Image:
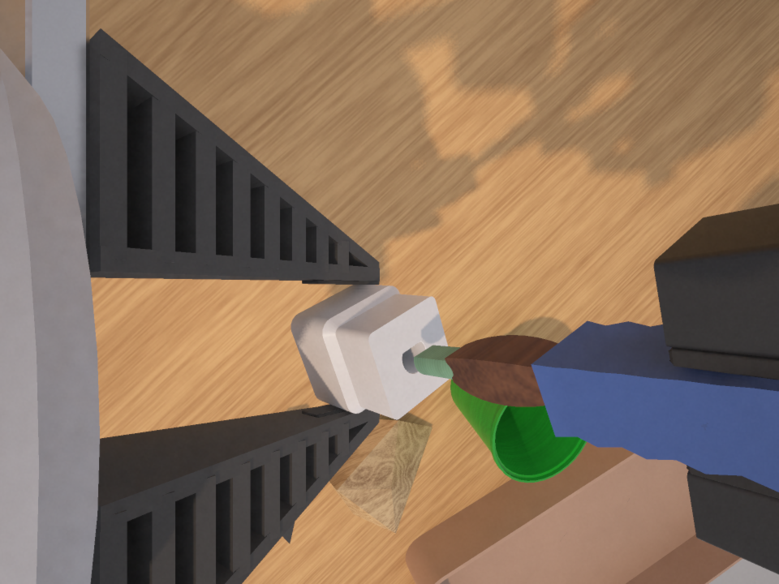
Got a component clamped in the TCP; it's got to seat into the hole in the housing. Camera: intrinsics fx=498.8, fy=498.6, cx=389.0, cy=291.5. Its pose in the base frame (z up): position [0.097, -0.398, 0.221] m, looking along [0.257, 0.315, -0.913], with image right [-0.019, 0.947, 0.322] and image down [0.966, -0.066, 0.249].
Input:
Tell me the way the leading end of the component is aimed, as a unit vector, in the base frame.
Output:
[0.26, -0.26, -0.93]
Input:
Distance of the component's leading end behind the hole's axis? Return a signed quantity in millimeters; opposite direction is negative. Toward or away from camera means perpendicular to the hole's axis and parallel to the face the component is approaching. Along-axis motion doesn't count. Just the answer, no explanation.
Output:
-2.9
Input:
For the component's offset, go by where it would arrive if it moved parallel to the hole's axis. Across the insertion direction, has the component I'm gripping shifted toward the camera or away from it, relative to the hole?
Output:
It has shifted toward the camera.
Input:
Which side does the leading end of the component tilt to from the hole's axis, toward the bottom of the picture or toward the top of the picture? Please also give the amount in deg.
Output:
3° down
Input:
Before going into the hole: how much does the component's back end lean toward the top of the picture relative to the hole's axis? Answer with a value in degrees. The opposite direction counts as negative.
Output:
3
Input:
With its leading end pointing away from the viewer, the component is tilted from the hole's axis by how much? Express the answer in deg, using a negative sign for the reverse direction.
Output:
9
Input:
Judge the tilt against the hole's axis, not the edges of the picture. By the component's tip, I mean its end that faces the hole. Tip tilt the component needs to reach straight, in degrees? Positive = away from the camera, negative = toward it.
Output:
-9°
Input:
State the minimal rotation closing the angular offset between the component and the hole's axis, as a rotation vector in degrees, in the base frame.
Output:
[-7, 5, -3]
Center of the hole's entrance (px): (414, 356)
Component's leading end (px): (425, 358)
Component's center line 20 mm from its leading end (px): (519, 370)
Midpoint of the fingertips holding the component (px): (700, 380)
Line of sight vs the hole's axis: 45°
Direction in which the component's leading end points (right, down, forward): [-0.55, 0.04, 0.84]
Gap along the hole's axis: 5.5 mm
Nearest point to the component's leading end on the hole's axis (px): (437, 361)
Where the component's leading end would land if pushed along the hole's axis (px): (403, 354)
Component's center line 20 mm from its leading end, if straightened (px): (532, 381)
